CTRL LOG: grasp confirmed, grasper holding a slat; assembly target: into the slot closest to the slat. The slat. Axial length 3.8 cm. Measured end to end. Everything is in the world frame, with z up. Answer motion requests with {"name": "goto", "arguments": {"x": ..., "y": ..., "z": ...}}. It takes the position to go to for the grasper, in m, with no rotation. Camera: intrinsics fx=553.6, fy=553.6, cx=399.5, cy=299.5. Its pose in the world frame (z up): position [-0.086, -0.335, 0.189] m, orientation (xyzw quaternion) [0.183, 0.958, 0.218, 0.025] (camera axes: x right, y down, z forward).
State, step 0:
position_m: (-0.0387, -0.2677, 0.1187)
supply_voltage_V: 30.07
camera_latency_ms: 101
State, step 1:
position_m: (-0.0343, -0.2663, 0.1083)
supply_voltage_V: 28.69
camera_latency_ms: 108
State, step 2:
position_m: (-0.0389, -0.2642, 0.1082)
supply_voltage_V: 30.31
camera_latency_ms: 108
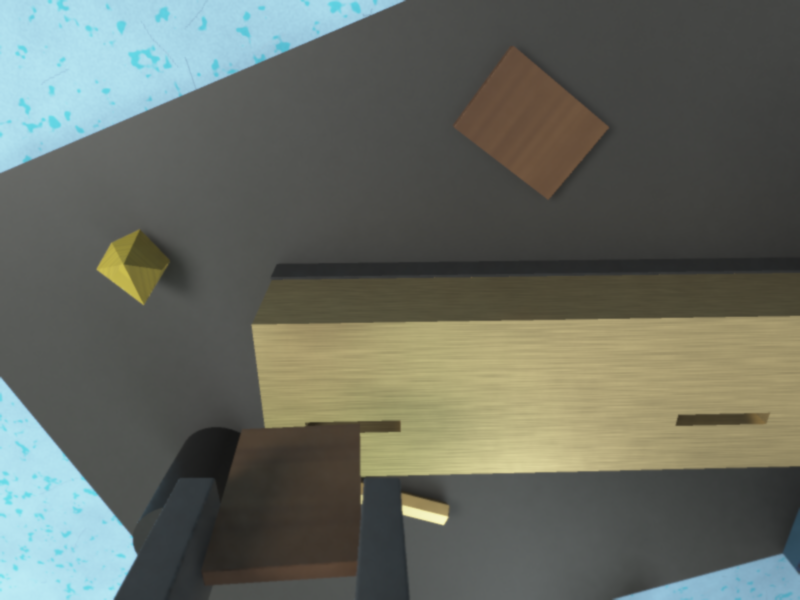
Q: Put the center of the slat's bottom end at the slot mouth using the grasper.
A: {"name": "goto", "arguments": {"x": -0.0417, "y": -0.2430, "z": 0.0828}}
